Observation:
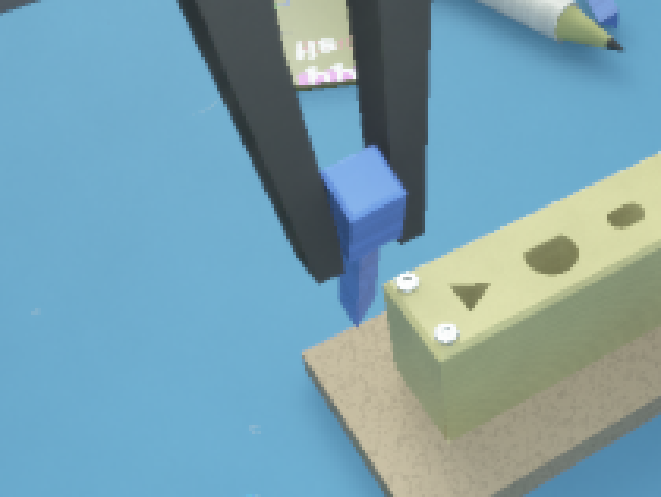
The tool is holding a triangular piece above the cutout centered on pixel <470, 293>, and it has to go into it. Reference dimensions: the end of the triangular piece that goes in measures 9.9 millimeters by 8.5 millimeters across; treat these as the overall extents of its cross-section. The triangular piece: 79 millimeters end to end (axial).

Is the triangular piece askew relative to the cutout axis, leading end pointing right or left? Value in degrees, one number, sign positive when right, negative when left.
-6
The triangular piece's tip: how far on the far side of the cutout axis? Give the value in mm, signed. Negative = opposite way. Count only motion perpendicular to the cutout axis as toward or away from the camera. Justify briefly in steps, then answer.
Leading end at (356, 309), cutout at (470, 293)
Gap along the axis ≈ 7.2 mm
Pushed straight in, it lands at (359, 325)
Its miss has a component of 17.3 px toward the camera
Scale that way ≈ 2.77 px/mm
Offset = 17.3 / 2.77 = 6.2 mm
So: -6.2
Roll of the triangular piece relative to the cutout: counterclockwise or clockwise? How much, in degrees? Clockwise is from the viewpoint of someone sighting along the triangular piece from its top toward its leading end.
Unclear from this view: somewhere between 15° clockwise and 13° counterclockwise. A closer look or another angle would help.
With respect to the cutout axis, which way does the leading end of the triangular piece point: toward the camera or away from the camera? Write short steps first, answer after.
Leading end at (356, 309)
50 mm back along its center line: (360, 236)
If it were straight, that would be at (332, 178)
The difference has a component of 51.0 px toward the camera
At about 3.04 px/mm, that's 51.0 / 3.04 = 16.8 mm
Its top leans asin(16.8 / 50) = 20° that way, so its leading end points away from the camera
So: Away
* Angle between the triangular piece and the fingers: 25°
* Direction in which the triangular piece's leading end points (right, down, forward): [-0.19, 0.40, 0.90]
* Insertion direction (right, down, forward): [-0.03, 0.68, 0.73]
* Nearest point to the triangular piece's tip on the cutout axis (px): (469, 277)
